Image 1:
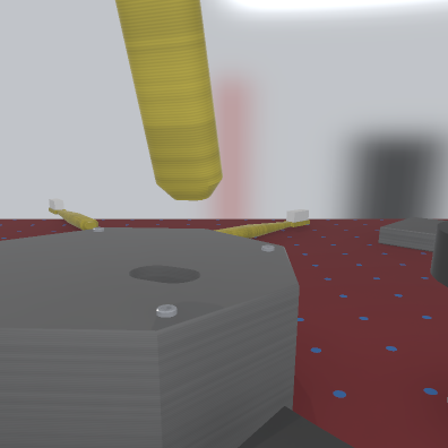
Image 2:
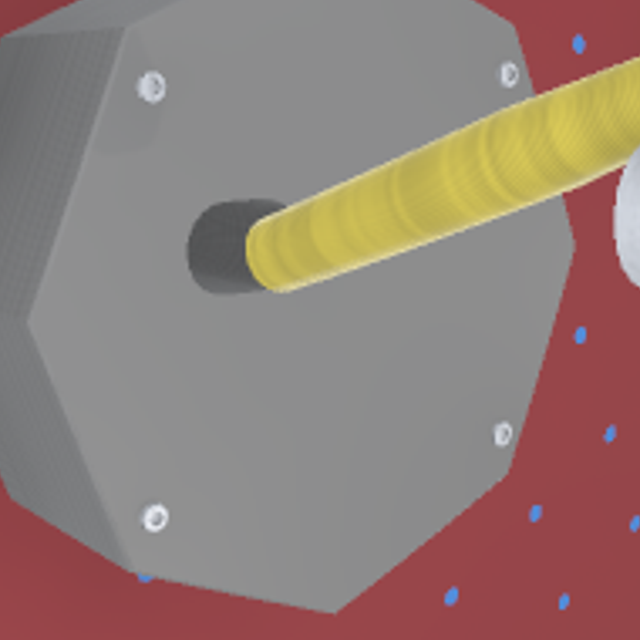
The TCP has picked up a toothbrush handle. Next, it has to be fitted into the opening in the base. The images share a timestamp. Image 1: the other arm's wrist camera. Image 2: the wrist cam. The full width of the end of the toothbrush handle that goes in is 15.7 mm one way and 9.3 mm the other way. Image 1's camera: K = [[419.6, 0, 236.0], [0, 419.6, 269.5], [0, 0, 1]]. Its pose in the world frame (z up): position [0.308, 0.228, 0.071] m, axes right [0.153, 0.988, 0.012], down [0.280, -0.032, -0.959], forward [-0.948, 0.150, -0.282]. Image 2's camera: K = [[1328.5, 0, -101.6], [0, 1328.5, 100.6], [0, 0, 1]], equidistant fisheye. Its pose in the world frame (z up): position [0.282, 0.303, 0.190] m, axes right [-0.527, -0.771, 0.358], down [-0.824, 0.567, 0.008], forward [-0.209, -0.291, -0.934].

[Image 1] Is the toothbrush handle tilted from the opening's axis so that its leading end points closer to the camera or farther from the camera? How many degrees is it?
Farther, 16.5°

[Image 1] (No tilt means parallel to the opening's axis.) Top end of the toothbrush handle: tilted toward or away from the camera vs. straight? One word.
toward

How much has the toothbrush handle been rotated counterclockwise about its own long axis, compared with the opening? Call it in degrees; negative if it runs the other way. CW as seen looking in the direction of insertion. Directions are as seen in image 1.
8.0

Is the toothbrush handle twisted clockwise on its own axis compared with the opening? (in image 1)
No

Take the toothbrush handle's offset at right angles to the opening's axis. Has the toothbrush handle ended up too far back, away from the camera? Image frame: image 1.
No

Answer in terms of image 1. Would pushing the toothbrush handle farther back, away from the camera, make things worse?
No

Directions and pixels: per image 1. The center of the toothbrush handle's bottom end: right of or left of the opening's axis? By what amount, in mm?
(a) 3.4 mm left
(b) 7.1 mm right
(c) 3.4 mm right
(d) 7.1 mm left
b

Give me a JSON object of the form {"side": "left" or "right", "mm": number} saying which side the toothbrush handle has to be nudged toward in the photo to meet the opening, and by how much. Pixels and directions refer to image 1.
{"side": "left", "mm": 7.1}

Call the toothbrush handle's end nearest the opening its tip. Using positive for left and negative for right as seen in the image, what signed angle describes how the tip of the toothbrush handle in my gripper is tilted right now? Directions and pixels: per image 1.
-9.0°

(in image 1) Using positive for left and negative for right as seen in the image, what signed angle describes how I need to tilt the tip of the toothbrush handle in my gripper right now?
9.0°
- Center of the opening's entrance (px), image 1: (164, 273)
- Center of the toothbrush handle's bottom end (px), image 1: (191, 195)
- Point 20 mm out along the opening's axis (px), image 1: (161, 195)
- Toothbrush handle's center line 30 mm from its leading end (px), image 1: (166, 51)
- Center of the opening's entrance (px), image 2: (244, 246)
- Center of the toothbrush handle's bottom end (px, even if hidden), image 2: (279, 254)
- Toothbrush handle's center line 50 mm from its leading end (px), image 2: (571, 135)
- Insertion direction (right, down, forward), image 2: [-0.36, -0.01, 0.93]
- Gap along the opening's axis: 20.9 mm
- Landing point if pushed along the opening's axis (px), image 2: (187, 238)
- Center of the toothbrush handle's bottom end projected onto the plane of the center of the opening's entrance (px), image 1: (193, 280)

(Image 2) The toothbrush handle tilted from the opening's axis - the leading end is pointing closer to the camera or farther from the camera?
Farther

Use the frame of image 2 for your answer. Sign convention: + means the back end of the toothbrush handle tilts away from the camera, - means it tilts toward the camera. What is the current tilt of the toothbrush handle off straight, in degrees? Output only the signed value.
-5.2
